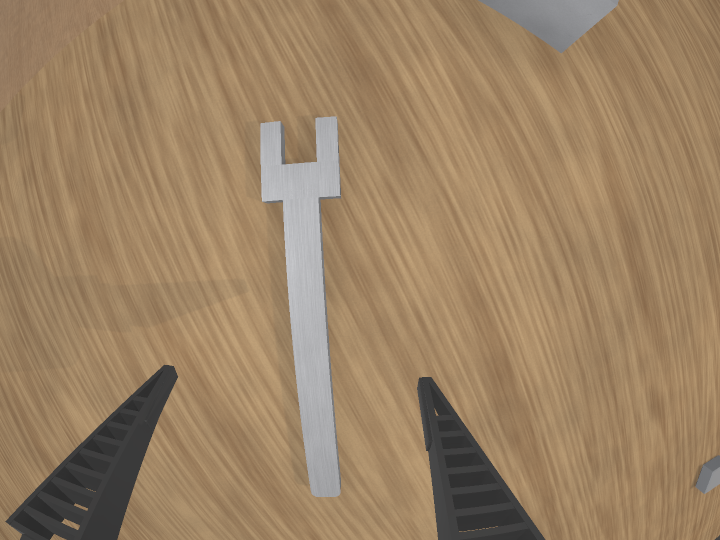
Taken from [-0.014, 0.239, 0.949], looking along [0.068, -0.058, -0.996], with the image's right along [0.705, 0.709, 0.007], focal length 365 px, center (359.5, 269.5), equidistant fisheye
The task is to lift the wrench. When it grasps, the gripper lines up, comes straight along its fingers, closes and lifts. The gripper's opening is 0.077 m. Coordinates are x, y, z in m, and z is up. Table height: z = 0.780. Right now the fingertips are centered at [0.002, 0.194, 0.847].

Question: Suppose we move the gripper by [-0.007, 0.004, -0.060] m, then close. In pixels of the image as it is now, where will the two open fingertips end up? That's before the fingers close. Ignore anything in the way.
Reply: [227, 311] and [391, 315]

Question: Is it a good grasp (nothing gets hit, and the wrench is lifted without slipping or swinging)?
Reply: Yes

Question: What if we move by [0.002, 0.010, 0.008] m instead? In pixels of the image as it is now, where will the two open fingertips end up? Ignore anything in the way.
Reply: [185, 366] and [452, 375]

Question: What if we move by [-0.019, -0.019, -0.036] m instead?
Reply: [161, 338] and [336, 348]
